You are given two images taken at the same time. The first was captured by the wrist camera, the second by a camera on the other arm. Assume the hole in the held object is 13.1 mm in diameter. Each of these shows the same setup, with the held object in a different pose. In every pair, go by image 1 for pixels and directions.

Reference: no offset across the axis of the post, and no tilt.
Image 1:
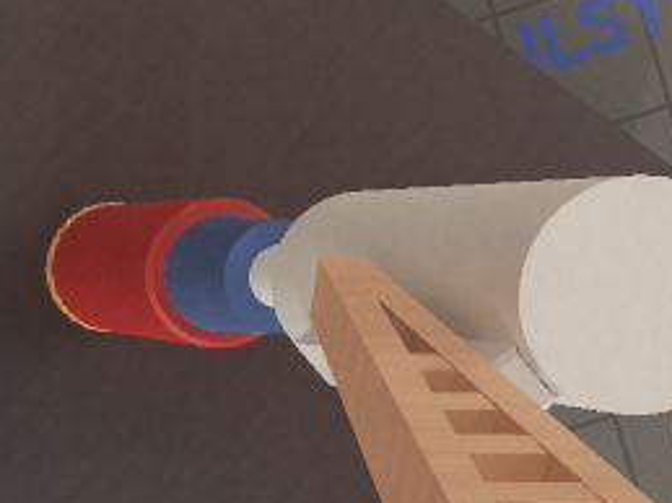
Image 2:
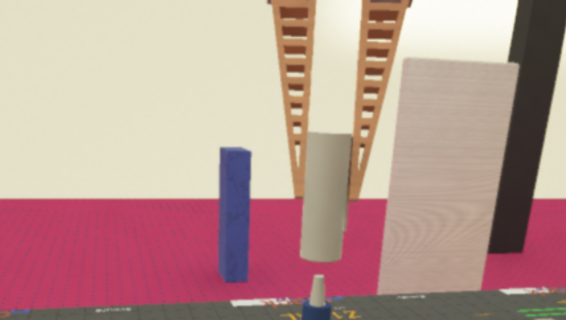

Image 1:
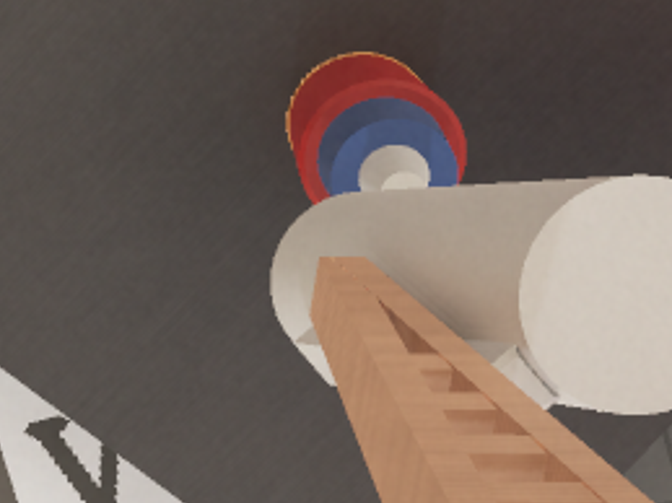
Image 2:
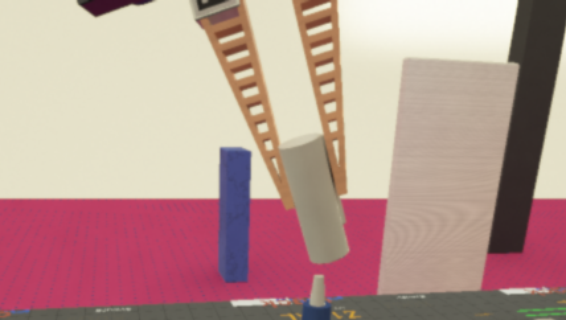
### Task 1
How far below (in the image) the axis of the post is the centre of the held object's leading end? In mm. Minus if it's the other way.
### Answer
6.9
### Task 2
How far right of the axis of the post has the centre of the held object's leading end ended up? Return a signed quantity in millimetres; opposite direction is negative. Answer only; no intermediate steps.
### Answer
-3.4

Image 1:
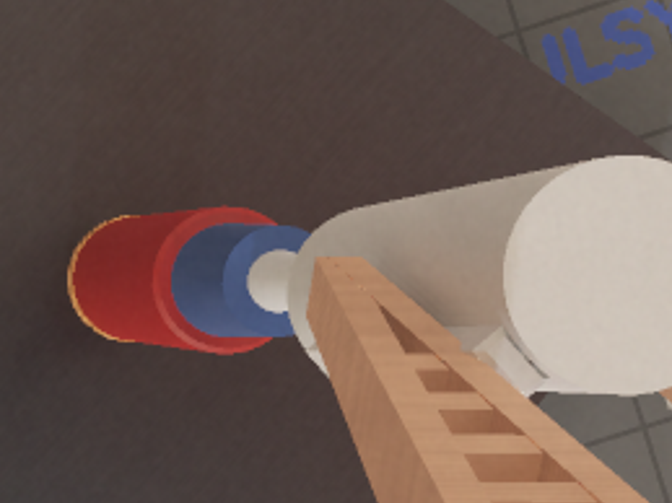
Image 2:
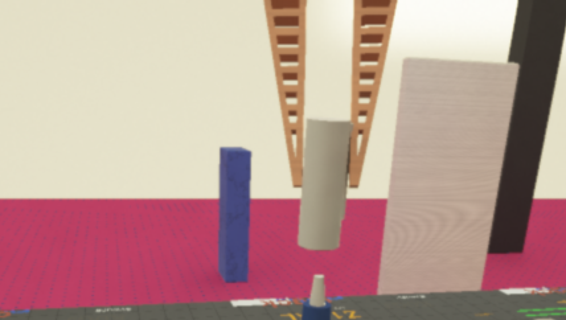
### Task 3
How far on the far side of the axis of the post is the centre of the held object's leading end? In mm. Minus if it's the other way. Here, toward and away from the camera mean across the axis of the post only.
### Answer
1.1
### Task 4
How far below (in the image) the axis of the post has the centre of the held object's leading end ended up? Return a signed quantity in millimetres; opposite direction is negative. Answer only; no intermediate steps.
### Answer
1.0

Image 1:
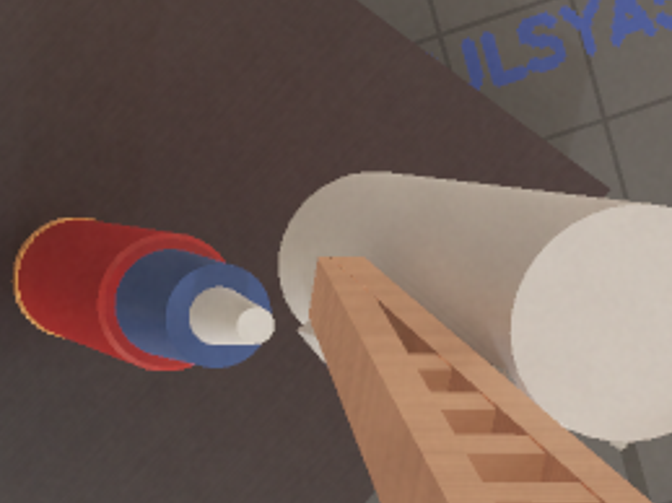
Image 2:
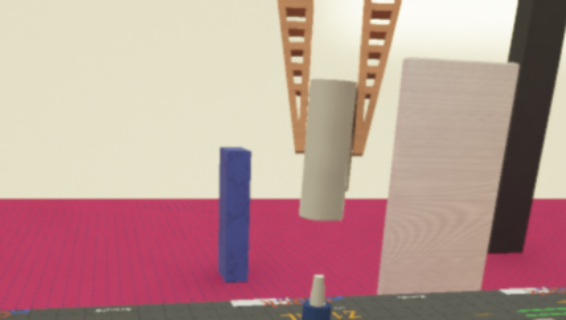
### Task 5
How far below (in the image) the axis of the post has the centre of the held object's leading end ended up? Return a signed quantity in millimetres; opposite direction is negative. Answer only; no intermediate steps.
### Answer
-7.8
